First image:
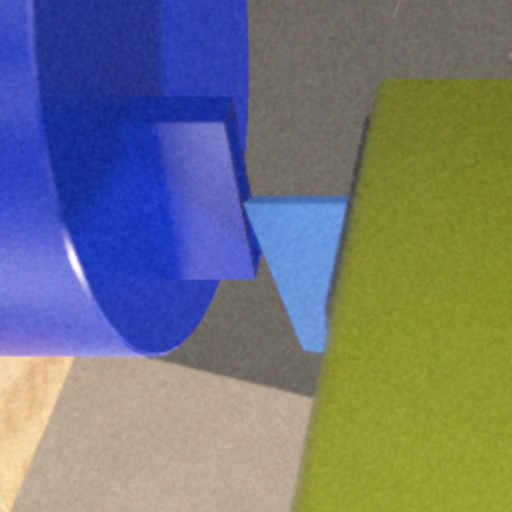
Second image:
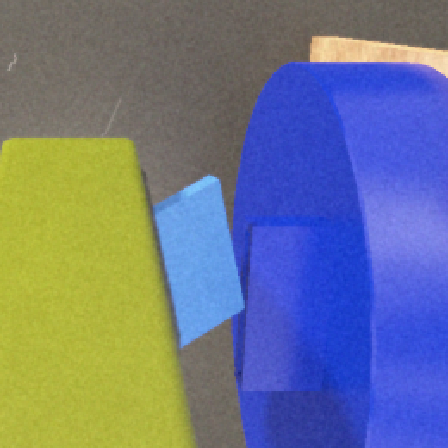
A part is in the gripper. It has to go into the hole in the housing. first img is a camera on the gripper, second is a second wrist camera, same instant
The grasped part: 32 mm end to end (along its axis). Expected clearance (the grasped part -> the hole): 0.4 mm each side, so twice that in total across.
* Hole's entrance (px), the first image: [244, 193]
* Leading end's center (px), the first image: [278, 275]
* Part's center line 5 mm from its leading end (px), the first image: [305, 277]
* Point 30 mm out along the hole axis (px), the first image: [468, 193]
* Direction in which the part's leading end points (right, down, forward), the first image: [-0.85, 0.03, 0.53]
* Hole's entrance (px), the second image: [242, 304]
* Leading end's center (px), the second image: [229, 243]
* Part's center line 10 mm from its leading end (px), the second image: [175, 275]
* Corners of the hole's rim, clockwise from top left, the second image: [245, 227], [249, 232], [240, 379], [236, 370]
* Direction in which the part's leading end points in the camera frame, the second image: [0.85, -0.45, 0.29]
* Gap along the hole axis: 3.7 mm
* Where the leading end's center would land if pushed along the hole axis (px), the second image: [253, 243]
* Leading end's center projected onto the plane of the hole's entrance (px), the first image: [251, 275]
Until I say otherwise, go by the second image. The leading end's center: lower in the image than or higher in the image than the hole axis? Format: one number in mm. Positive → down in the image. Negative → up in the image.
-9.4
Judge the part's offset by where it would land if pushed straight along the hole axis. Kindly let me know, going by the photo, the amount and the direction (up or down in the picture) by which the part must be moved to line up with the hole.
Down, 9.4 mm
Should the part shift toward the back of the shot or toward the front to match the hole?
Toward the back
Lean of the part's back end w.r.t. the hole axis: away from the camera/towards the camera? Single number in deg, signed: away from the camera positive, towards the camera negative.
-16.6
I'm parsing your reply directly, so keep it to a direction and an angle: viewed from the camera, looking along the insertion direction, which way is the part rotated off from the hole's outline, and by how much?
clockwise 12.1°
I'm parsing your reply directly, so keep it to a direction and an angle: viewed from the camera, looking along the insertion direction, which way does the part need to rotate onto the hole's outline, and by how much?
counterclockwise 12.1°
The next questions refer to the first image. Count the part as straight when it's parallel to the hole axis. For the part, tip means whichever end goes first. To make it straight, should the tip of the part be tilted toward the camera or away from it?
The tip should be tilted 32.2° toward the camera.
